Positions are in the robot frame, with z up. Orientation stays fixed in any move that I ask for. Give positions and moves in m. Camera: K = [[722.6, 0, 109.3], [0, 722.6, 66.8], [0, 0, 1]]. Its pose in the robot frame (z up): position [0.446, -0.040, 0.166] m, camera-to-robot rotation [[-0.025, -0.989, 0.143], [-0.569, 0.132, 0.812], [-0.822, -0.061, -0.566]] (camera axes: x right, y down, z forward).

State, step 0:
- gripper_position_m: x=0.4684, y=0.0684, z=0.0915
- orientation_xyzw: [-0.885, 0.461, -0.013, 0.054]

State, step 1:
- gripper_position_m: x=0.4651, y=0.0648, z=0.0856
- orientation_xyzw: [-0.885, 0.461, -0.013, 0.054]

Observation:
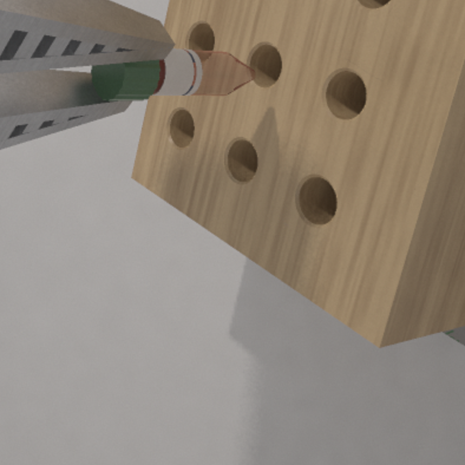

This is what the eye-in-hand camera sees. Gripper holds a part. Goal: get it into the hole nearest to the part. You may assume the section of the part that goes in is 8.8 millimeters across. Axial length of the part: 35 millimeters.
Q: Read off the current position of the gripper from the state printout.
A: x=0.4651, y=0.0648, z=0.0856
